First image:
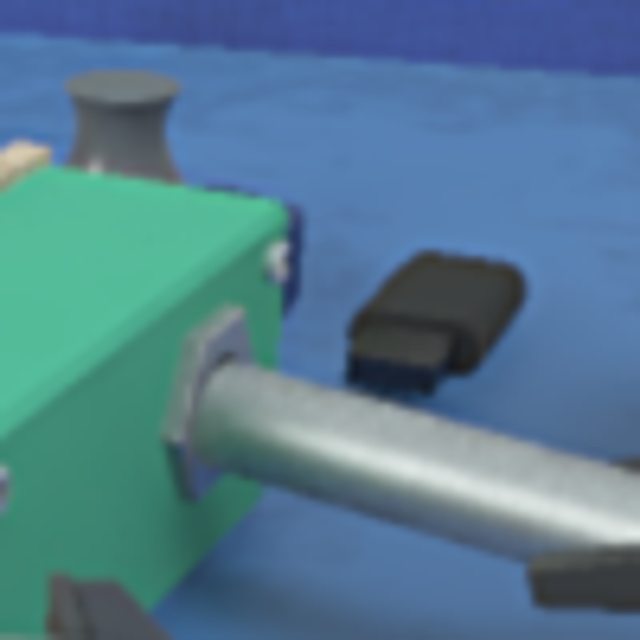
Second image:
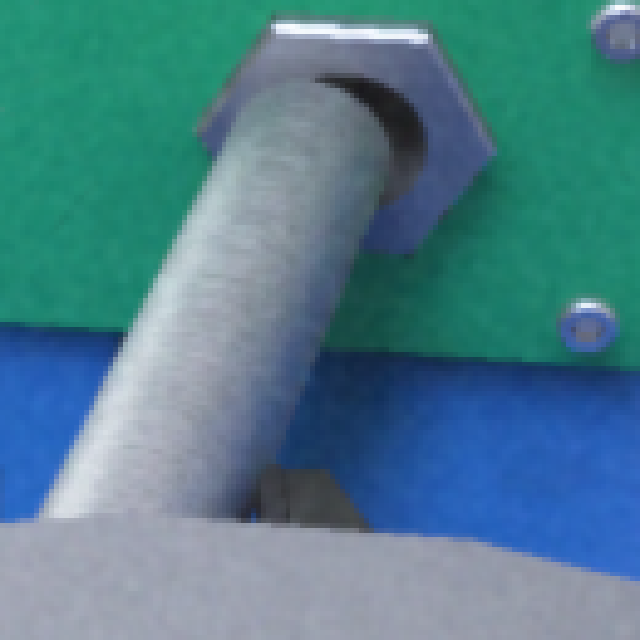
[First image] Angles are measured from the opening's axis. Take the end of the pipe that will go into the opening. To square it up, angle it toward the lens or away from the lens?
Toward the lens
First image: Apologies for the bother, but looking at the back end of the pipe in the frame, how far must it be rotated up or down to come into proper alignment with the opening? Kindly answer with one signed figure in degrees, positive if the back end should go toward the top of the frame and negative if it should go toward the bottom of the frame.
+5°
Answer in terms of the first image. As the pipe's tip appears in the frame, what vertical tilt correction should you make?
Tip tilted down
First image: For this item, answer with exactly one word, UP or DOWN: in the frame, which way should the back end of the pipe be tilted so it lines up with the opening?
UP
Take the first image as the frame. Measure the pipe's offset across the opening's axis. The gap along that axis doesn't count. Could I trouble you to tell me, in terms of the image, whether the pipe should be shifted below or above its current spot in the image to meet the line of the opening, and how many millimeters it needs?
Above, 1 mm
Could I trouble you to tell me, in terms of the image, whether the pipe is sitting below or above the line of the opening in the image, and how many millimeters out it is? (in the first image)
Below, 1 mm
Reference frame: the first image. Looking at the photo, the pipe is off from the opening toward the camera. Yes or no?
Yes
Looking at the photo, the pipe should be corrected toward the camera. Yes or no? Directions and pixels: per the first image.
No
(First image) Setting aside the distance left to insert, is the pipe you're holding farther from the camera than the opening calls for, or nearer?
Nearer
